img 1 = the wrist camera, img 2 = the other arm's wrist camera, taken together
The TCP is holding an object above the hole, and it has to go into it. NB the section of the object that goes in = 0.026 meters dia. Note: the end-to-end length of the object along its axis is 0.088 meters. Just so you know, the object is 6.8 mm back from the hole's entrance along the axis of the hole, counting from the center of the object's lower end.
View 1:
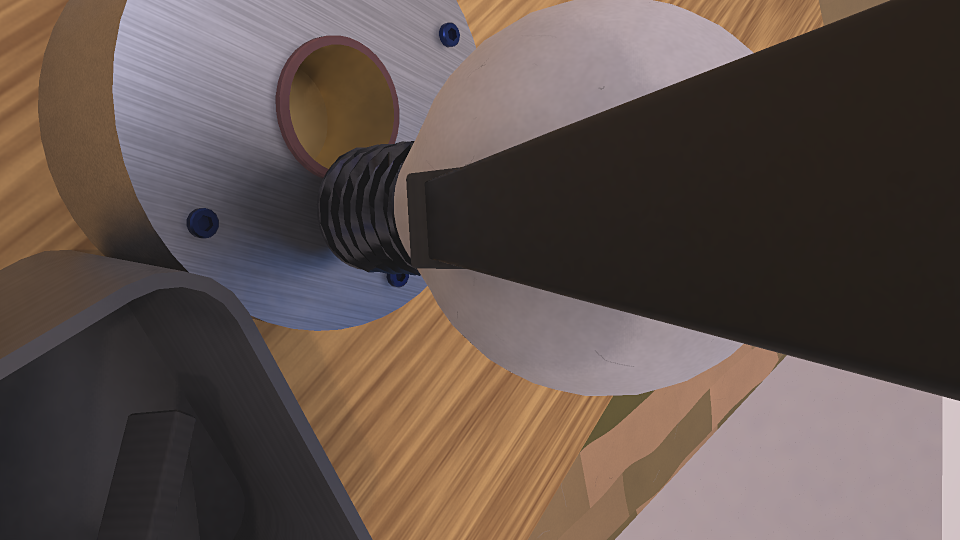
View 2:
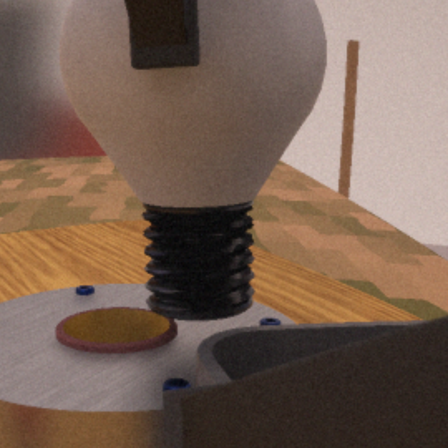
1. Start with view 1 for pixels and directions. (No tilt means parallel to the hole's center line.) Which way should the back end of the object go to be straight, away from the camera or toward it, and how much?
Away from the camera, 2 degrees.

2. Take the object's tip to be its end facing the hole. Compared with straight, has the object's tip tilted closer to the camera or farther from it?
Farther from the camera.

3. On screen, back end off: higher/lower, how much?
Higher, 3°

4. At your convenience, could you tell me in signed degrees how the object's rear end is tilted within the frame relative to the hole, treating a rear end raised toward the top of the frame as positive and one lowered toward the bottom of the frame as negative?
+3°

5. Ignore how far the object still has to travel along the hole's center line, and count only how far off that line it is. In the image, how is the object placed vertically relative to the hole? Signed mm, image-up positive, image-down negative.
-21 mm

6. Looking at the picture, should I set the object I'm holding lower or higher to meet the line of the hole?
higher
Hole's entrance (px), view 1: (344, 109)
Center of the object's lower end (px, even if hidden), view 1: (367, 210)
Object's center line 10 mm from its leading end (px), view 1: (397, 208)
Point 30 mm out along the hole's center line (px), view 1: (441, 97)
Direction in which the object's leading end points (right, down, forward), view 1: [-0.69, -0.04, 0.72]
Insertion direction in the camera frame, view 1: [-0.71, -0.08, 0.70]
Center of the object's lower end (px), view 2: (200, 304)
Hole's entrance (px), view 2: (116, 324)
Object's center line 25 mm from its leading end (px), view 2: (197, 201)
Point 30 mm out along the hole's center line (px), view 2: (114, 205)
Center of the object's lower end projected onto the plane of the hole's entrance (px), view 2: (199, 331)
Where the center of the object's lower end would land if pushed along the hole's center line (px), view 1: (348, 209)

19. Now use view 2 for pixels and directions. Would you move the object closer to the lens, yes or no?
No
